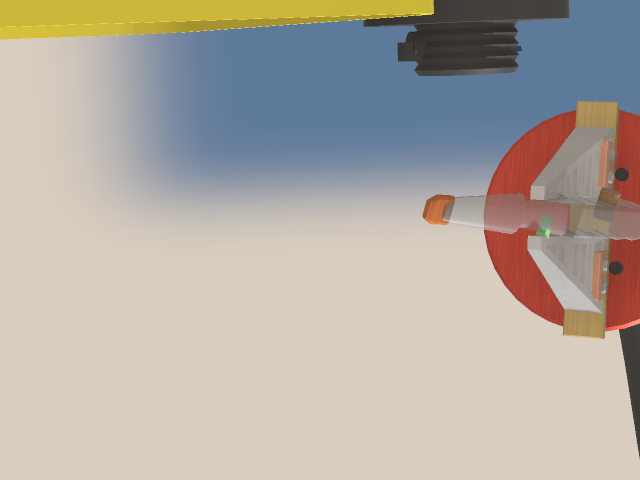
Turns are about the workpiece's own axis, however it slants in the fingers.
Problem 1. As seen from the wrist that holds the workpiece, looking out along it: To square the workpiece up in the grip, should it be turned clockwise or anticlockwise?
clockwise

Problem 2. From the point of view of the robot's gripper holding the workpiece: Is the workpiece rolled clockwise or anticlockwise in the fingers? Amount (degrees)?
anticlockwise, 18 degrees

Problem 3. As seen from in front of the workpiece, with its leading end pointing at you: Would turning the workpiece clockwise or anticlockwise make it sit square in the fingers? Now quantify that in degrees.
anticlockwise, 18 degrees

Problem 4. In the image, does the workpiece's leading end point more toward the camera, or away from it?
toward

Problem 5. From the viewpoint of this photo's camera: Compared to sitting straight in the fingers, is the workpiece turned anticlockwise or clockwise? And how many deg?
clockwise, 18 degrees
